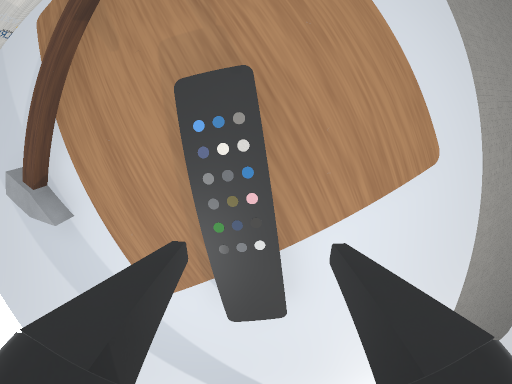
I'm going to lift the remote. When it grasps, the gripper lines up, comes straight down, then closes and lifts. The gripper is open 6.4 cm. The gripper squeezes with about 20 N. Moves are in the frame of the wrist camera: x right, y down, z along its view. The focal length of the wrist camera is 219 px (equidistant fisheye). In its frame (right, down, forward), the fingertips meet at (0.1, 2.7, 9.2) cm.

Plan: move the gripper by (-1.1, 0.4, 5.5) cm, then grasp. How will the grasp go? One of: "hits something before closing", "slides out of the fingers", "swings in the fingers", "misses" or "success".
success

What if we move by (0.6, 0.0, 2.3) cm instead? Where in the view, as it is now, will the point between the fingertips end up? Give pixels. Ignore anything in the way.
(270, 241)

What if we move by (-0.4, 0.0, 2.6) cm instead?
(250, 240)
